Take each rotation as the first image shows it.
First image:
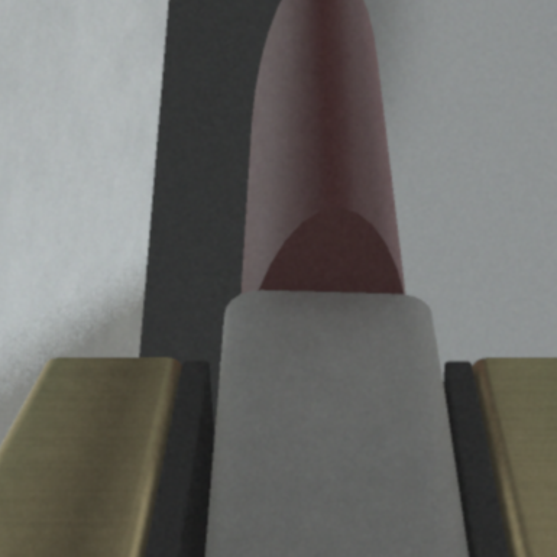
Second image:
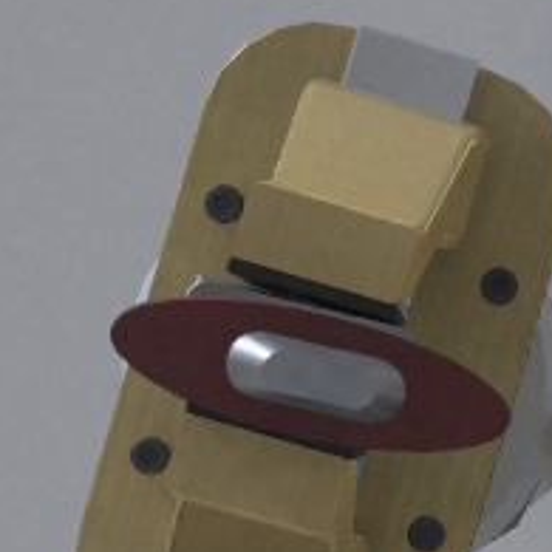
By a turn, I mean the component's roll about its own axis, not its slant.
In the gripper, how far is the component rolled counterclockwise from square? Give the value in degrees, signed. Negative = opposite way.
-3
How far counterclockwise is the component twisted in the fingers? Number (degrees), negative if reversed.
-3
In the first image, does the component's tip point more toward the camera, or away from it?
away
